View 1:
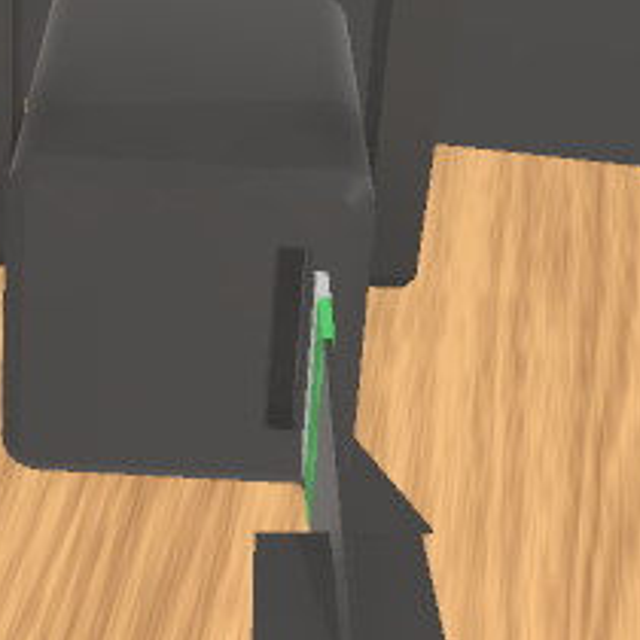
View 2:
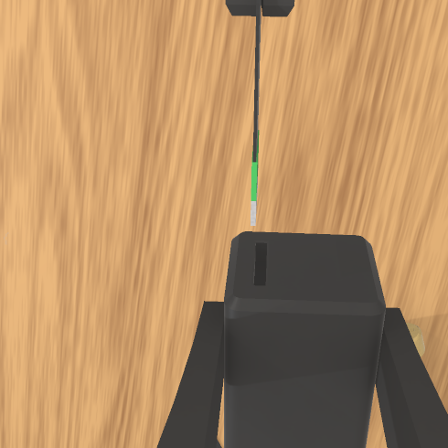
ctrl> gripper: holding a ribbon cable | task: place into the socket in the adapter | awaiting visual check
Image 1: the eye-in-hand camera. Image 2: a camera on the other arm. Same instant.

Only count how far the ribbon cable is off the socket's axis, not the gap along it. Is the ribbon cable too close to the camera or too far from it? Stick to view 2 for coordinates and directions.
Too close
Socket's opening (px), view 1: (286, 342)
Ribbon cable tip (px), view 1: (314, 363)
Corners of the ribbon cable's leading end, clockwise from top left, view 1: (315, 271), (327, 272), (313, 451), (302, 450)
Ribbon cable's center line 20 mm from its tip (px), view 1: (327, 516)
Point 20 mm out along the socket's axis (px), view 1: (294, 478)
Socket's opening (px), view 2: (260, 261)
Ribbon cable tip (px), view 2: (254, 206)
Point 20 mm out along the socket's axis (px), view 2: (263, 151)
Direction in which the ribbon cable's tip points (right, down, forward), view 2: [-0.03, 0.87, 0.50]
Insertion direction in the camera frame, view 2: [-0.03, 0.87, 0.50]
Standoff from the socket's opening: 13 mm
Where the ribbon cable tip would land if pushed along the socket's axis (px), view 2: (252, 276)
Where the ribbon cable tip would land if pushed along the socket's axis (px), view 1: (308, 283)
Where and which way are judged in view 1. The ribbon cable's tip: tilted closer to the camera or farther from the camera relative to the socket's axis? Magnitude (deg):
0 degrees
